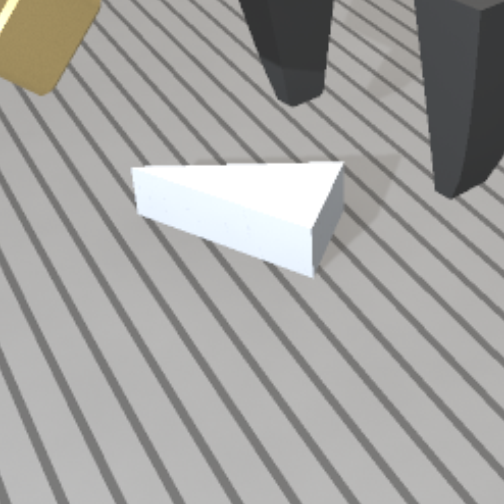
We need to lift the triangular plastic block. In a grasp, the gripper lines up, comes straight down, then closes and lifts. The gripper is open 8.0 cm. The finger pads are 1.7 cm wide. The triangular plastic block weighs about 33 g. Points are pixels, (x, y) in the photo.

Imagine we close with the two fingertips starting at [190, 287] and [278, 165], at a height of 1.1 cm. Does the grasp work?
Yes
